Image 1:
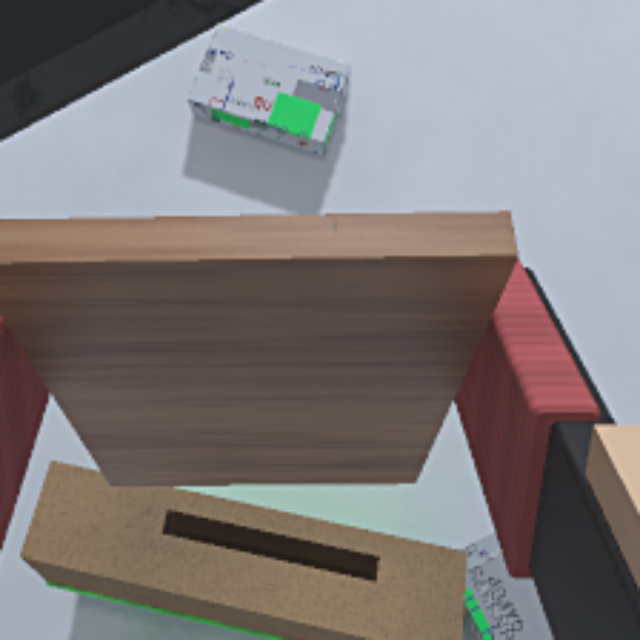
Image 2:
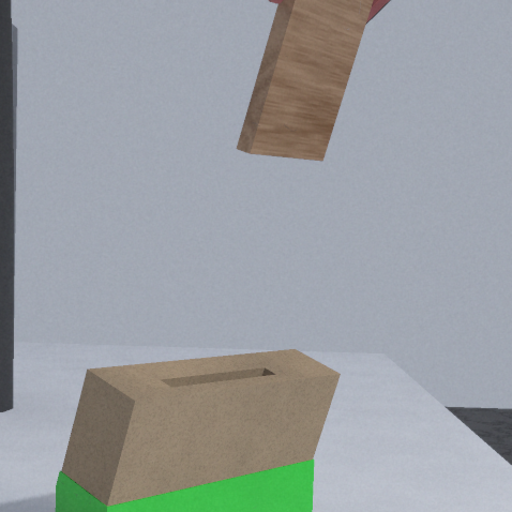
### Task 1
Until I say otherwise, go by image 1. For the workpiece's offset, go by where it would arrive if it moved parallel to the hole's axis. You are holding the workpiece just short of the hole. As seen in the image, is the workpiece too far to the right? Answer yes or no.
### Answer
No

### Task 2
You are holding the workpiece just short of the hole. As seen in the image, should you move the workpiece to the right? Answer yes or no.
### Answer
Yes

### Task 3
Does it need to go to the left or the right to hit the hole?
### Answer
right

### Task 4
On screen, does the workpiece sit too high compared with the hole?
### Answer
No

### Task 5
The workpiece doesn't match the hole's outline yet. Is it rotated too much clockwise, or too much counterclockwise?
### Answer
It's rotated too much counterclockwise.

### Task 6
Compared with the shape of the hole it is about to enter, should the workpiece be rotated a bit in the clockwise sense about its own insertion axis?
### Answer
Yes

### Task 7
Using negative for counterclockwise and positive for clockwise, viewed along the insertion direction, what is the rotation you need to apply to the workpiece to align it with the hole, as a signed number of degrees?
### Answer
+12°

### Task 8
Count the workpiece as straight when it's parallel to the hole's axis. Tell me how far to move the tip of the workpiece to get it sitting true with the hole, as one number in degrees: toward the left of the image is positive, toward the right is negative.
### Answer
2°
